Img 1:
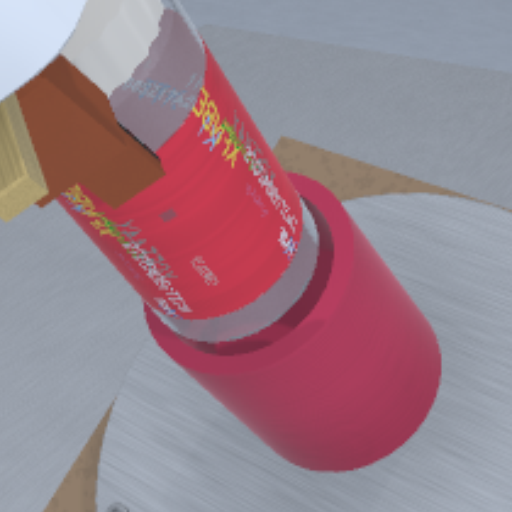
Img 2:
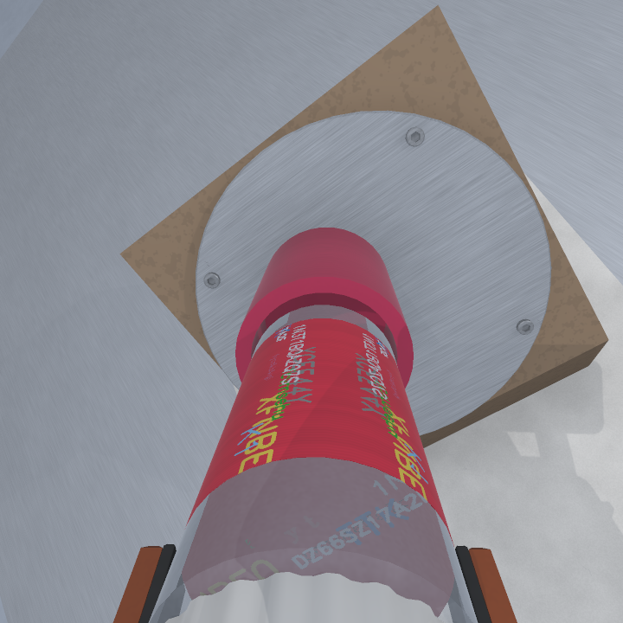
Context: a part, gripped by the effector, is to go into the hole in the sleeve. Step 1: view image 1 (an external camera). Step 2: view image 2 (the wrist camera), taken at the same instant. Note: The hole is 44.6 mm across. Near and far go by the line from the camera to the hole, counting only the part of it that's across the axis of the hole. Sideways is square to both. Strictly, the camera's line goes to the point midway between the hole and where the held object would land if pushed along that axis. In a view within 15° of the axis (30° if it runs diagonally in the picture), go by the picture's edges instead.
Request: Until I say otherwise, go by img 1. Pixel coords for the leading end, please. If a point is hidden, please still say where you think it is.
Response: [234, 265]
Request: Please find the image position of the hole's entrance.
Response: [244, 269]
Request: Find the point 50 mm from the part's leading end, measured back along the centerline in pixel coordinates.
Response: [145, 145]
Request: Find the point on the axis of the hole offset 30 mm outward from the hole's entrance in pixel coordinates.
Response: [187, 206]
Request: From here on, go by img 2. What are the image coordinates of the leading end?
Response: [323, 370]
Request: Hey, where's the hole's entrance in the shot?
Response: [323, 361]
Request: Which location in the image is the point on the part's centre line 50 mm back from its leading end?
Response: [319, 486]
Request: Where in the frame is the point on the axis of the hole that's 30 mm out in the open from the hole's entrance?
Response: [321, 421]
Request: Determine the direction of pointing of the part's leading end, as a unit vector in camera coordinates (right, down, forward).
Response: [0.04, -0.33, 0.94]
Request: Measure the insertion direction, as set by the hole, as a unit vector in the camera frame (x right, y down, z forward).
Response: [0.04, -0.40, 0.92]
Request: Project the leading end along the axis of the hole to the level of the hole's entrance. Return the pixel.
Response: [323, 364]
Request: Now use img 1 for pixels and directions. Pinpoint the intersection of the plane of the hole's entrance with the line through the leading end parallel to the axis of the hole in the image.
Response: [240, 272]
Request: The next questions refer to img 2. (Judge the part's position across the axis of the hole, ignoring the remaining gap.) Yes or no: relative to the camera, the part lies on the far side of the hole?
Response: Yes
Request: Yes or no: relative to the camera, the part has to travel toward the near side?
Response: Yes
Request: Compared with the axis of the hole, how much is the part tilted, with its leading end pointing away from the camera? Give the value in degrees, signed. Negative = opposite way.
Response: 4
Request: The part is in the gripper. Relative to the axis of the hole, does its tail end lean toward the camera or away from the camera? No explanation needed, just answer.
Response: Toward
